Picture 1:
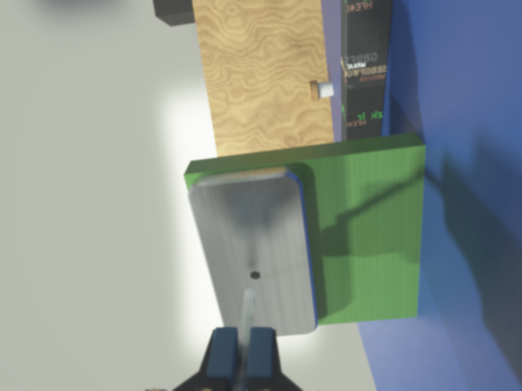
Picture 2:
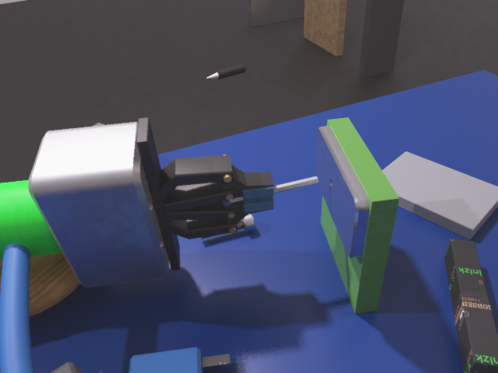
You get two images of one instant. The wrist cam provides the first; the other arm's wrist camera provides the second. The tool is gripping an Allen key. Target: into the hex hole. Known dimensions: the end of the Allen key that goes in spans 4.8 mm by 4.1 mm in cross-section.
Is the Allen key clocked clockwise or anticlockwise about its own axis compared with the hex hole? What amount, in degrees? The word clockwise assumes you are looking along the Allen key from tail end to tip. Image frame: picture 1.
Unclear from this view: probably between 29 degrees clockwise and 1 degree clockwise. A closer look or another angle would help.
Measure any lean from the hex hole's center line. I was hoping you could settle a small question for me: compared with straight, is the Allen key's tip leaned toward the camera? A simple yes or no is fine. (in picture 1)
No
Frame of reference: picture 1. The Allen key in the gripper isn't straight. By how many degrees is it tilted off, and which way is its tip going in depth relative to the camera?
9°, tip away from the camera
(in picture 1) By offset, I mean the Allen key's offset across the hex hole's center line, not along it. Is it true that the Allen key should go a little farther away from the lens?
No
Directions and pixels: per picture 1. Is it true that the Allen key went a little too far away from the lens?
Yes
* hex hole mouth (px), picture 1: (255,275)
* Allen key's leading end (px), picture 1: (249,292)
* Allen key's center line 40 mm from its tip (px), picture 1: (242,361)
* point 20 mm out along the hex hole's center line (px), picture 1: (252,308)
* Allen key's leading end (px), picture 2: (317,179)
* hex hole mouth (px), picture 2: (331,182)
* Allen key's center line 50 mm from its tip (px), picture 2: (242,197)
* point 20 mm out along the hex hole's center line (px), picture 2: (300,185)
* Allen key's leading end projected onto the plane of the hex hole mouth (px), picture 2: (330,178)
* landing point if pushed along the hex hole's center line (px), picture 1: (251,278)
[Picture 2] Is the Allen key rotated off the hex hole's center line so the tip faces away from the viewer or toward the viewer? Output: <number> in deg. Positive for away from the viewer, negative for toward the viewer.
6
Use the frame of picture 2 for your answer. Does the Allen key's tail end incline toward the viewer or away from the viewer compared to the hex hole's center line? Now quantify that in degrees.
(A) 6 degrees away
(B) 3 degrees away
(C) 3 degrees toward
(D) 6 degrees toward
D
